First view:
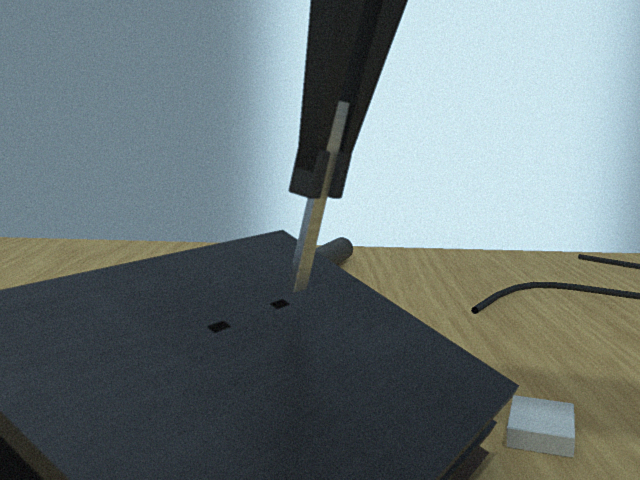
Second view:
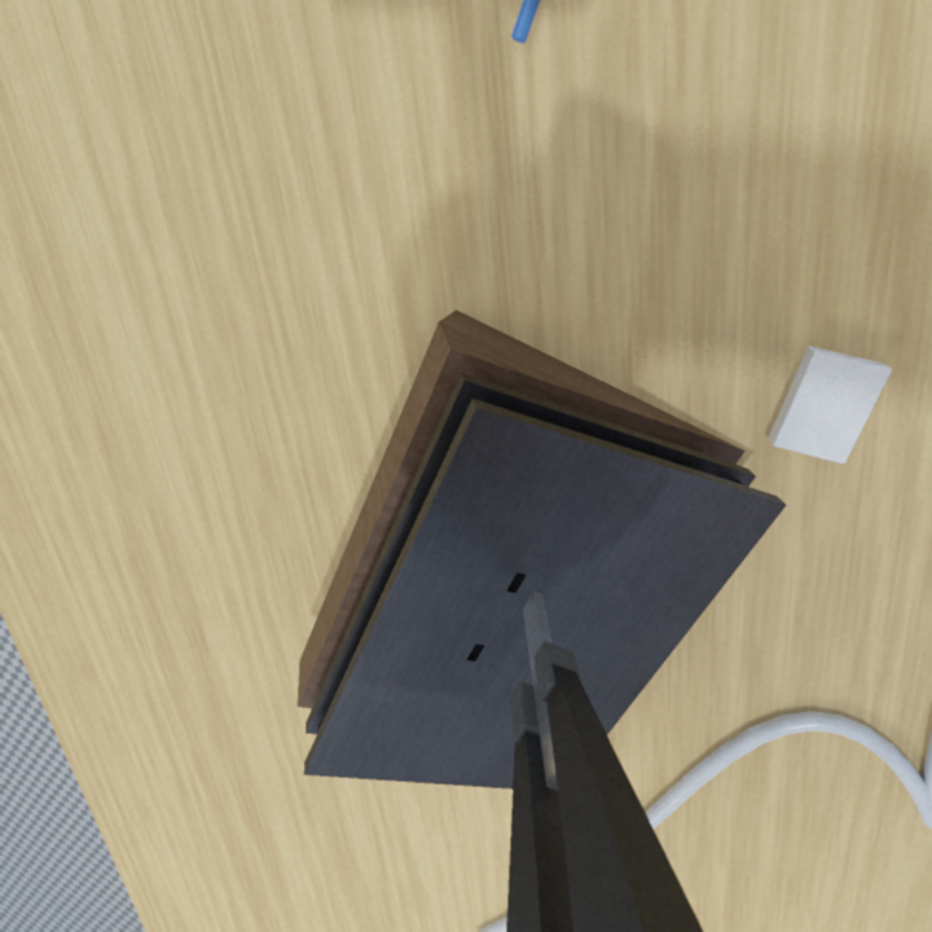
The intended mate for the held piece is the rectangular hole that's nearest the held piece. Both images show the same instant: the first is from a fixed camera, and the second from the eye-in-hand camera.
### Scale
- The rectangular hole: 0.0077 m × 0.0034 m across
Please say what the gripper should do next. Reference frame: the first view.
Swing the held piece's rear end 10° right and 10° to the near side, pivoting on its leading end. Move the held piece 2.9 mm left and 1.1 mm to the far side. Then guide it straight in.
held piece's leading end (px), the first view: [296, 289]
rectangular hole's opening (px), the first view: [279, 304]
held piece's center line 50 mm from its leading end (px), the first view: [333, 128]
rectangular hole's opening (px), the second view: [516, 583]
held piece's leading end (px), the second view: [532, 602]
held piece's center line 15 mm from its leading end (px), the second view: [538, 636]
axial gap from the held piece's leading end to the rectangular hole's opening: 7.5 mm
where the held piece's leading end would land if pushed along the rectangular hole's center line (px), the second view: [525, 584]
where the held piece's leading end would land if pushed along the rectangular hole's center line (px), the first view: [287, 309]

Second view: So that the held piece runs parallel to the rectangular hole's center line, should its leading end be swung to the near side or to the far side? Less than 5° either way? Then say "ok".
near side

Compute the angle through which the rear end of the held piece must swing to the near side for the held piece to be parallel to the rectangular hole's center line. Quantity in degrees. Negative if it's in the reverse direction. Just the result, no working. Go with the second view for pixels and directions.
-12
